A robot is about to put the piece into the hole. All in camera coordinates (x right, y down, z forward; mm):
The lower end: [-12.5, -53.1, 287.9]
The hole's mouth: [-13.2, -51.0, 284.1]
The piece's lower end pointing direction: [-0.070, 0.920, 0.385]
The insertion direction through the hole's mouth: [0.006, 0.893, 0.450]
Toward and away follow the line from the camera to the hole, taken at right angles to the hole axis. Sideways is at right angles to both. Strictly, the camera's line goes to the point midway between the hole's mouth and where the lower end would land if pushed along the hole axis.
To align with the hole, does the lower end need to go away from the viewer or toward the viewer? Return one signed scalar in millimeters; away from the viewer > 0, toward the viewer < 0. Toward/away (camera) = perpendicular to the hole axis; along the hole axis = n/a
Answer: -4.4
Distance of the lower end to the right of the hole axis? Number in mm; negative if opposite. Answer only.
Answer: 0.9
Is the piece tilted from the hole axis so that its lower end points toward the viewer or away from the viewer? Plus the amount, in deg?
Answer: 4° toward
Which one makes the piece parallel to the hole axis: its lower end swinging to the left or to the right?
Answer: Right
